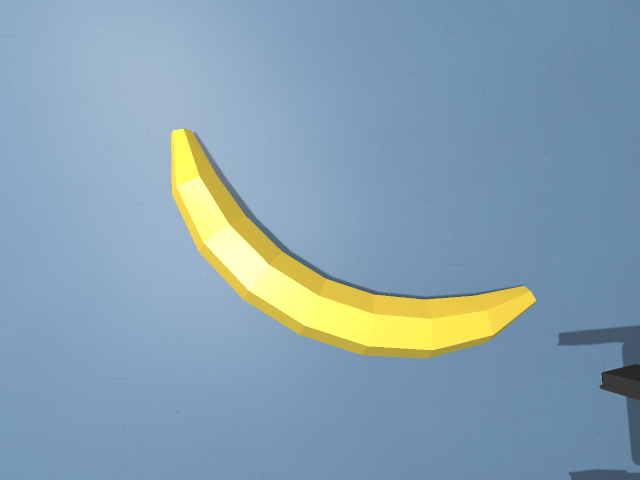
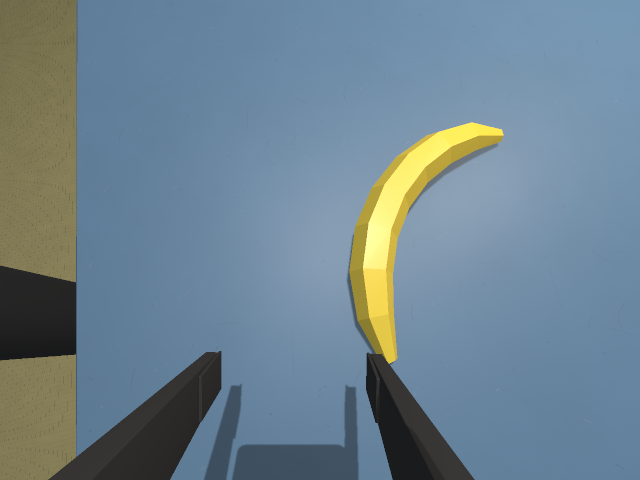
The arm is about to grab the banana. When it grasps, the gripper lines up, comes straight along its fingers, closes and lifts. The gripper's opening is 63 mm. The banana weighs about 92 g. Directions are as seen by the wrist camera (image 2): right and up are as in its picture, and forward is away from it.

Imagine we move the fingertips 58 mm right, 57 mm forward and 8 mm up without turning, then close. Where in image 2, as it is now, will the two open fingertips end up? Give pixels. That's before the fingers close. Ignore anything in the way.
[344, 317] and [445, 318]

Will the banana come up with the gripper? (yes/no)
no
